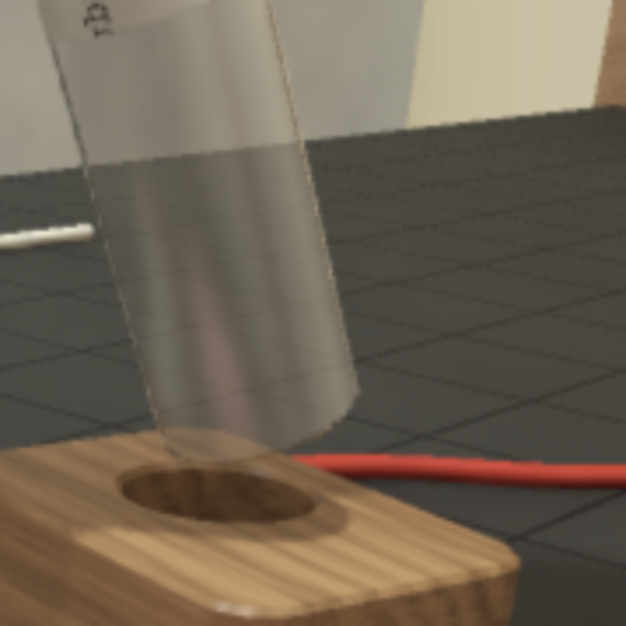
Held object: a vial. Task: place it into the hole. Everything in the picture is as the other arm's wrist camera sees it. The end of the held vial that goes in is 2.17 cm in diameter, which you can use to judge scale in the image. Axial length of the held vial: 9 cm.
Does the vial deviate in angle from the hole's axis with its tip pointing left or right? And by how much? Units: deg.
19° right
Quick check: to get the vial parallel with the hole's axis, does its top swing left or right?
Right
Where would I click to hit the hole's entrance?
(218, 490)
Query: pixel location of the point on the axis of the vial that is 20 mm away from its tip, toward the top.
(215, 245)
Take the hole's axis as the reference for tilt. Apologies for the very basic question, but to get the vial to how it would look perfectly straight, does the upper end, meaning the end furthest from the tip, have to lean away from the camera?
Yes
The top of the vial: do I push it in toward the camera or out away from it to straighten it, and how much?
Out away from the camera, 8 degrees
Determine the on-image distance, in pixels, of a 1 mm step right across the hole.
8.7
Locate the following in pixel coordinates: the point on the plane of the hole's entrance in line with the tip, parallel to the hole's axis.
(250, 514)
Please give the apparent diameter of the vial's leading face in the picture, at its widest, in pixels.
182
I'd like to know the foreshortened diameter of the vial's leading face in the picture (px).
67
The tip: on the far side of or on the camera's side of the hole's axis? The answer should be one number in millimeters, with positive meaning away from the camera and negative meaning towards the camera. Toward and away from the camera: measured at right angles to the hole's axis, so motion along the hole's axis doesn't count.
-8
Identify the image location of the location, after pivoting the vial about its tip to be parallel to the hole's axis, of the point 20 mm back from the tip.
(282, 232)
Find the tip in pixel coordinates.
(260, 423)
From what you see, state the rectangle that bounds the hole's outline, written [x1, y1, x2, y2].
[121, 462, 315, 521]
